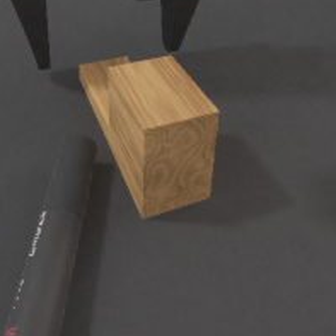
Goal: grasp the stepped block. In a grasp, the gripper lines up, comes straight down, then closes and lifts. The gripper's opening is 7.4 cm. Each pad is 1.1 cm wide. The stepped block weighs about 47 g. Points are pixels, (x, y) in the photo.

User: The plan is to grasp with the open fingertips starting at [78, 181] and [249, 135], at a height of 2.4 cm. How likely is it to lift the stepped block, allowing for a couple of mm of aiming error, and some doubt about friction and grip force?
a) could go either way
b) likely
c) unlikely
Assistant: b
